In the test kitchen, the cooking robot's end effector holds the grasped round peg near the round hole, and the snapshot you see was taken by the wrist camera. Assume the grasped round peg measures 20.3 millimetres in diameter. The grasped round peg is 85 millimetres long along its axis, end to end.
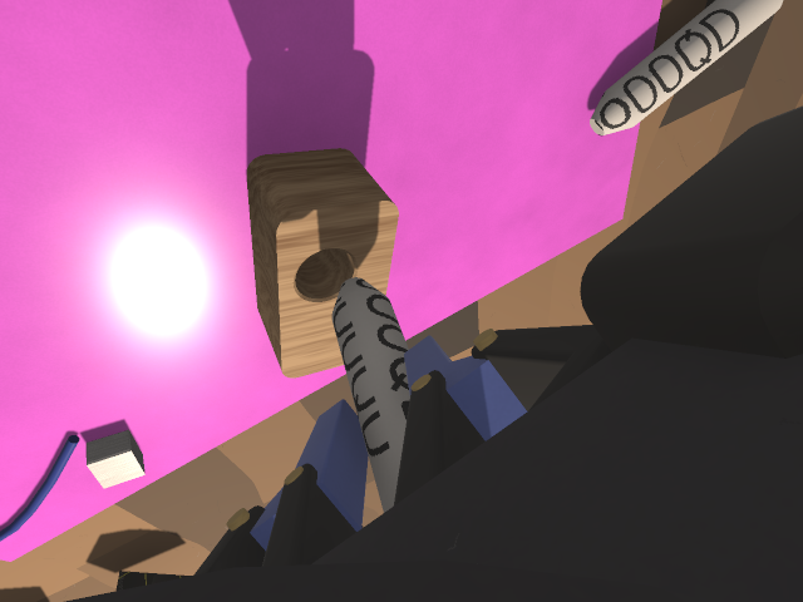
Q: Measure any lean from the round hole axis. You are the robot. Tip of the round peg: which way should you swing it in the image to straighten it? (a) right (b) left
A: b
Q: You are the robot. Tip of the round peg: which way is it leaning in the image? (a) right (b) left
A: a
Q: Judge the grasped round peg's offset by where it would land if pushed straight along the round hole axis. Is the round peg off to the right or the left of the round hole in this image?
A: The right
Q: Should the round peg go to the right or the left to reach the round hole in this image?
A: The left
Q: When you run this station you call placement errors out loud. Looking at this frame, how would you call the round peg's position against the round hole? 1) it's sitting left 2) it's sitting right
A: 2
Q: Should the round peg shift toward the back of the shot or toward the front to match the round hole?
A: Toward the front
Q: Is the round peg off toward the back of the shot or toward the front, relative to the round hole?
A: Toward the back
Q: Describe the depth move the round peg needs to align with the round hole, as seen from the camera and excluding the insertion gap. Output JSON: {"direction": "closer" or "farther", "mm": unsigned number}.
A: {"direction": "closer", "mm": 5.0}
